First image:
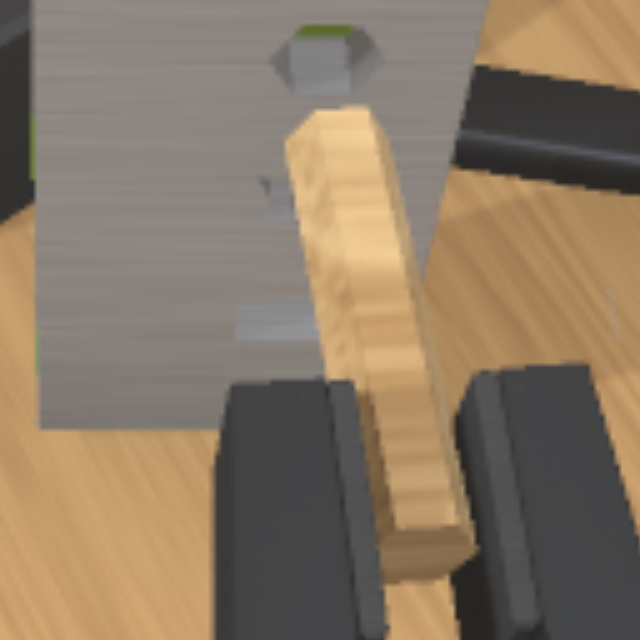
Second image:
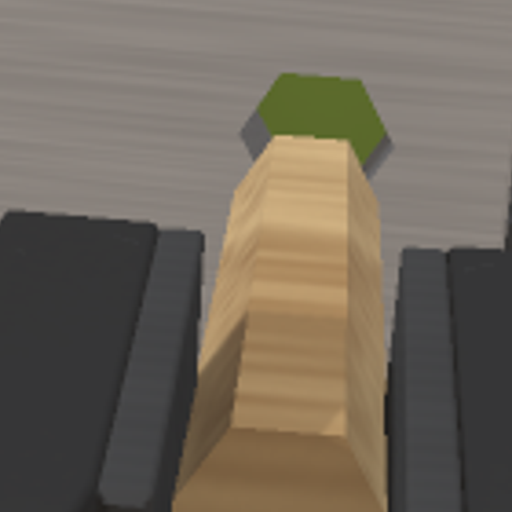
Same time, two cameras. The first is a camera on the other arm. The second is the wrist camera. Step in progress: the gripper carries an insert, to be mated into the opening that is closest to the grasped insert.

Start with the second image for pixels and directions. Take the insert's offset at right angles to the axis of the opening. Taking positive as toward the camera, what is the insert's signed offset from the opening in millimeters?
-0.8 mm
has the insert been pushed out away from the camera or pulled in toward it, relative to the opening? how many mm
pushed out away from the camera, 0.8 mm
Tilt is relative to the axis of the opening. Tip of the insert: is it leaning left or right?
Left.
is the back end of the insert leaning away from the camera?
no
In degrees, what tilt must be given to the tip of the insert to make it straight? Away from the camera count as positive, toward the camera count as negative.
-5°
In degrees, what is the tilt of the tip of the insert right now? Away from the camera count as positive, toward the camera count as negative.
+5°
